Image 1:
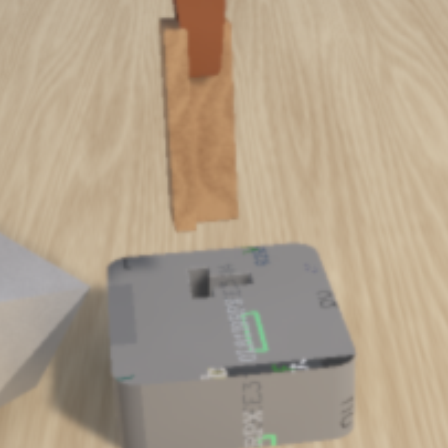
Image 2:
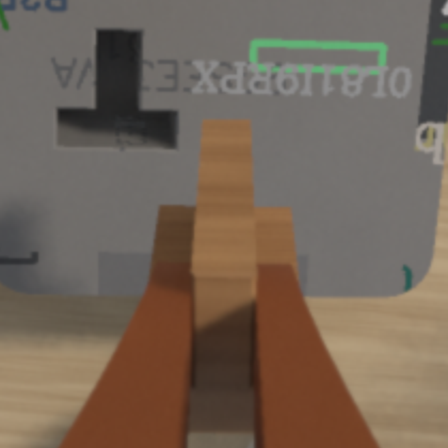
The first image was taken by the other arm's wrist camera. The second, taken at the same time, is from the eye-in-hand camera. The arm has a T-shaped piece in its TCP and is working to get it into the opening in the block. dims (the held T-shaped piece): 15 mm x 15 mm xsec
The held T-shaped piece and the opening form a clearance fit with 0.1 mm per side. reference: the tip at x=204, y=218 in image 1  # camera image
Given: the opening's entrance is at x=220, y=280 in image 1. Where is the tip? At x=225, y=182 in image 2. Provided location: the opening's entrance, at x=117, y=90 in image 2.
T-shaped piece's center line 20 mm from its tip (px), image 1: x=200, y=135
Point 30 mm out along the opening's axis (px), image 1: x=215, y=169
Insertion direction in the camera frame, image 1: [0.01, 0.90, 0.44]
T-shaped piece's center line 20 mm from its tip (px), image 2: x=224, y=246
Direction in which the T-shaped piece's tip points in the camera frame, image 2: [-0.02, -0.39, 0.92]
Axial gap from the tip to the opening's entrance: 23.1 mm
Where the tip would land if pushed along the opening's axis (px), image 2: x=209, y=124
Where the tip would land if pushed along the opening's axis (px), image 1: x=208, y=305
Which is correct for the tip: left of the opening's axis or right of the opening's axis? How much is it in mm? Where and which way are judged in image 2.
10.8 mm right
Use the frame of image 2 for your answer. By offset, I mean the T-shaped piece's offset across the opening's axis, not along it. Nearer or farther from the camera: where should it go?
nearer
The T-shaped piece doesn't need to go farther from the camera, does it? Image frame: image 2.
No, it doesn't.
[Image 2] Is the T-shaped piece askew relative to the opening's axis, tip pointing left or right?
Right
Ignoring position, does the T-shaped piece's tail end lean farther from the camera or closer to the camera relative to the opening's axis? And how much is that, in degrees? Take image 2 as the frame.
1.4° closer
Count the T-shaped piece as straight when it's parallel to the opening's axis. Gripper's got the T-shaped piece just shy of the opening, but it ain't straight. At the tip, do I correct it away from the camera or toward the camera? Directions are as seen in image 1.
Away
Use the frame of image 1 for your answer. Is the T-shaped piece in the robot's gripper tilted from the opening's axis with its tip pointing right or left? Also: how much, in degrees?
0.2° right
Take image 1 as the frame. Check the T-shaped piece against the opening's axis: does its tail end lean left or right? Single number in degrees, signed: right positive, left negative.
-0.2
